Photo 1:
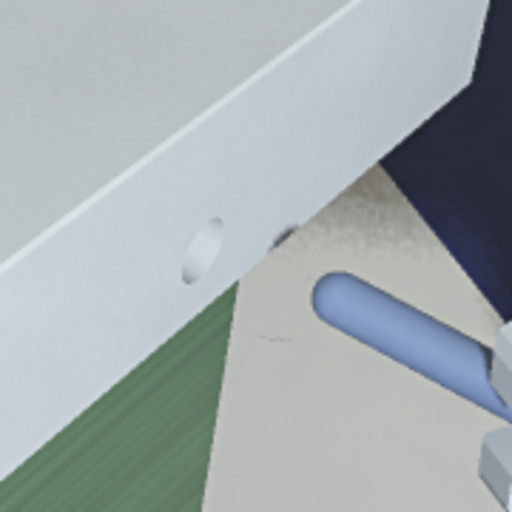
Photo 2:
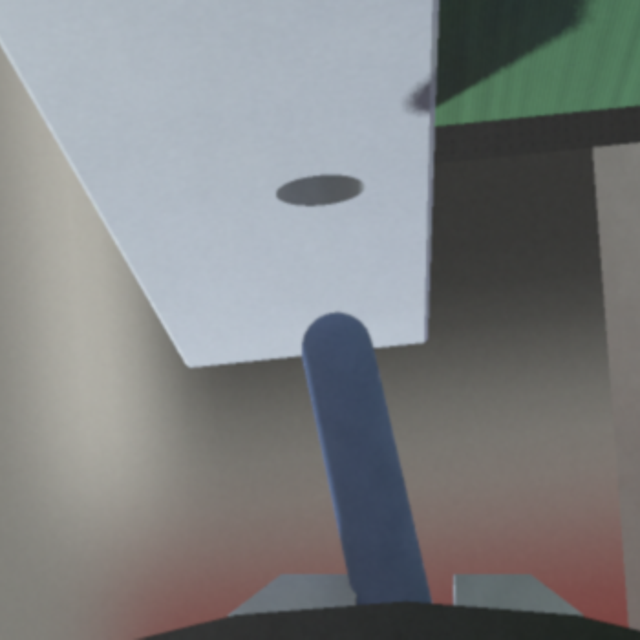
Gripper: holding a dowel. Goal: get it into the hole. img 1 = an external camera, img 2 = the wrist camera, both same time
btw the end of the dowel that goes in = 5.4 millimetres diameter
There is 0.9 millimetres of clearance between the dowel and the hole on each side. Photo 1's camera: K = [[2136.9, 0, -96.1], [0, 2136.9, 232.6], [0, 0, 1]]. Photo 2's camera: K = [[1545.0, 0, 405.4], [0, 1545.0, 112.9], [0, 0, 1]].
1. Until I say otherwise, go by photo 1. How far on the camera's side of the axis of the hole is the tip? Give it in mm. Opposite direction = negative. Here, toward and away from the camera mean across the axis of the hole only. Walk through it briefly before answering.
Photo 1: tip at [315, 285], hole at [202, 251]
Photo 2: tip at [330, 315], hole at [320, 190]
Let g be the gap along the axis, d the offset away from photo 1's camera, and s the offset downward in photo 1
s ≈ -2.0 mm
In photo 1 it looks 11.2 mm out along the axis: 0.92 g + 0.38 d = 11.2
In photo 2 it looks -0.2 mm across the axis (right is positive): 0.65 d + 0.76 s = -0.2
Solving: g = 11.3 mm, d = 2.0 mm
Final answer: -2.0
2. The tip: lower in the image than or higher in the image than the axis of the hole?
higher
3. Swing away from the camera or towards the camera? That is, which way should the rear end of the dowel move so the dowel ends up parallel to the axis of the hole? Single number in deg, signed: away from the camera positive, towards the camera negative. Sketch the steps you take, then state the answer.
Tip at [315, 285]
10 mm back along its center line: [406, 334]
If it were straight, that would be at [404, 331]
The difference has a component of 4.8 px away from the camera
At about 3.1 px/mm, that's 4.8 / 3.1 = 1.5 mm
Its rear end leans asin(1.5 / 10) = 9° that way, so its tip points towards the camera
Final answer: -9
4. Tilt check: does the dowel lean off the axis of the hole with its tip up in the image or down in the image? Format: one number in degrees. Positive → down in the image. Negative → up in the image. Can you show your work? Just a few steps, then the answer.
Tip at [315, 285]
10 mm back along its center line: [406, 334]
If it were straight, that would be at [404, 331]
The difference has a component of 2.3 px down in the image
At about 10.43 px/mm, that's 2.3 / 10.43 = 0.2 mm
Its rear end leans asin(0.2 / 10) = 1° that way, so its tip points up in the image
Final answer: -1
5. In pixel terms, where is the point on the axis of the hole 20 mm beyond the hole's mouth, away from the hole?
[376, 340]
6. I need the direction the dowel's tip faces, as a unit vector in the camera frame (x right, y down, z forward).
[-0.81, -0.46, 0.36]
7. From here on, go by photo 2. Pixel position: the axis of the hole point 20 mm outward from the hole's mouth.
[343, 435]
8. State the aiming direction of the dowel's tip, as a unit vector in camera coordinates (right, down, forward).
[-0.22, -0.86, 0.47]
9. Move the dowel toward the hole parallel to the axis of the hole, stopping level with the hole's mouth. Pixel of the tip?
[317, 178]
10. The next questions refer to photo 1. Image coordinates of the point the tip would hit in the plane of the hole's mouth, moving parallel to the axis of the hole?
[219, 237]
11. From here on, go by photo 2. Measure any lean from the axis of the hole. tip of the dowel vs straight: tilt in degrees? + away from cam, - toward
+6°
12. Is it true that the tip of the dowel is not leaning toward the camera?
Yes
